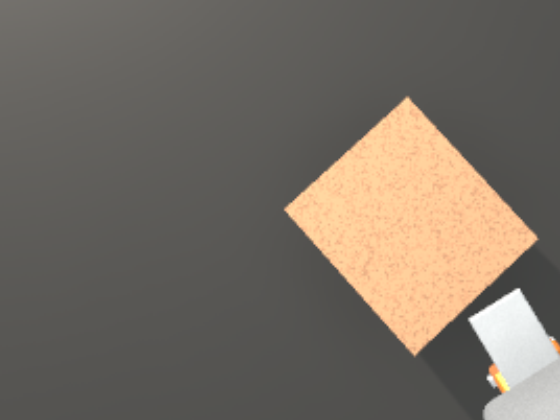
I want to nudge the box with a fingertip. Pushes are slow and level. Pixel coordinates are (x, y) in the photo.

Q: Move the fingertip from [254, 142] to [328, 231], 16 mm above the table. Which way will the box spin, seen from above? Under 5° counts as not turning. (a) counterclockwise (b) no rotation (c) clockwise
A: a
